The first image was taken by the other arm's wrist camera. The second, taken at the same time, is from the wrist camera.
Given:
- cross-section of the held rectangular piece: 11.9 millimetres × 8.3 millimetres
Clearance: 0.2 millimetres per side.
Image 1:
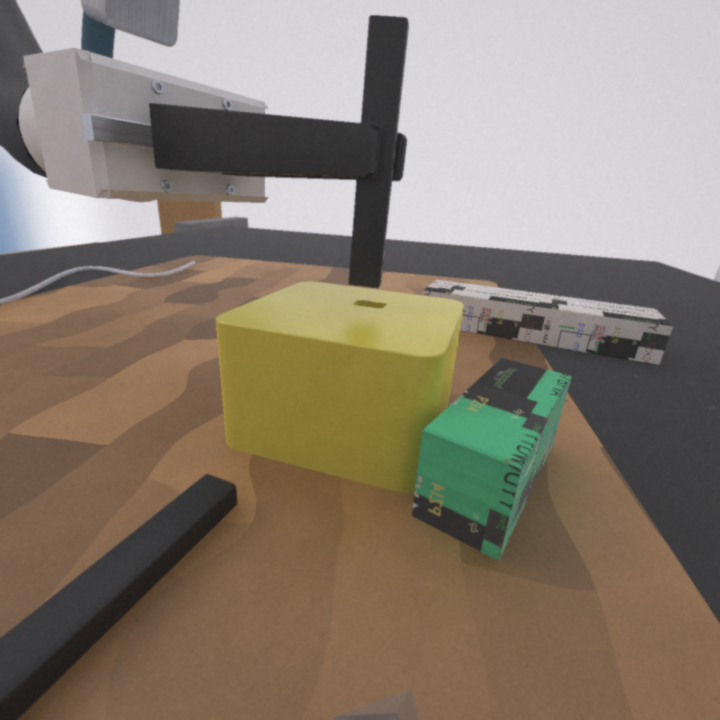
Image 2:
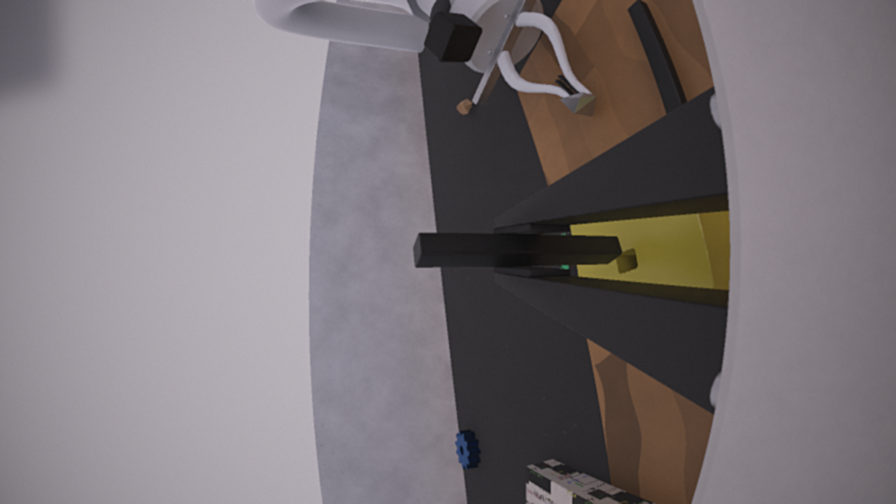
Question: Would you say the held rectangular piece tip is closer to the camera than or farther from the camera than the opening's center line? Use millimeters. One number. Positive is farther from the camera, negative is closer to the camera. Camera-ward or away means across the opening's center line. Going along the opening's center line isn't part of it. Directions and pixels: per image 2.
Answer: 0.0
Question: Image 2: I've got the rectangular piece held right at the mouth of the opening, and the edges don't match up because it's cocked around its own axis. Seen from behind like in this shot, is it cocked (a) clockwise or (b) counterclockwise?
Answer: b
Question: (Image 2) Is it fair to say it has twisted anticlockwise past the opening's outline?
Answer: Yes
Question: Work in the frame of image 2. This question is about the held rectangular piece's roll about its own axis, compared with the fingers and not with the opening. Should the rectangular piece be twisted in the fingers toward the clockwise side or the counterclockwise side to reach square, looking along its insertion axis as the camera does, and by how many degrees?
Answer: the clockwise side, 26 degrees
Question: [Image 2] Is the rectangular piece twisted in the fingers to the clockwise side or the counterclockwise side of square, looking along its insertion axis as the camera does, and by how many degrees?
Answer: the counterclockwise side, 26 degrees
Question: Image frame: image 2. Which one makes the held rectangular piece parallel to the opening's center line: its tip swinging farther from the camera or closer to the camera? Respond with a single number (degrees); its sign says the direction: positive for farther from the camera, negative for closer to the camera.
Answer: 2
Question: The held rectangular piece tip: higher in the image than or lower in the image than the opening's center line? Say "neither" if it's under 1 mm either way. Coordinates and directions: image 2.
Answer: higher
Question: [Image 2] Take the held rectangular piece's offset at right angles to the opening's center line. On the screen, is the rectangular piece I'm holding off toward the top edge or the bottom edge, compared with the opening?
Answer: top
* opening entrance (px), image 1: [369, 304]
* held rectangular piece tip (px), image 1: [364, 284]
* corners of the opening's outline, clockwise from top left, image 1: [351, 304], [358, 299], [387, 303], [381, 308]
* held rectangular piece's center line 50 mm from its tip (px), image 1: [378, 136]
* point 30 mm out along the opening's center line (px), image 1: [374, 224]
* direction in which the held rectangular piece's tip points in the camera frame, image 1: [-0.09, 0.92, 0.39]
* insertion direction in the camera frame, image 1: [-0.06, 0.92, 0.38]
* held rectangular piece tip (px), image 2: [612, 250]
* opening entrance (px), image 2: [626, 261]
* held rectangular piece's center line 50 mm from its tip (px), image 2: [503, 250]
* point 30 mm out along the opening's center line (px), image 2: [571, 261]
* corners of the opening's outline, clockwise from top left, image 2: [615, 255], [634, 247], [638, 267], [618, 274]
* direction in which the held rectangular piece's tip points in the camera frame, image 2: [0.96, 0.00, 0.27]
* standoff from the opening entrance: 8.5 mm
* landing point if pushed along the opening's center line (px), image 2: [626, 250]
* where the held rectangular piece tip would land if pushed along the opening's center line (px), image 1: [363, 306]
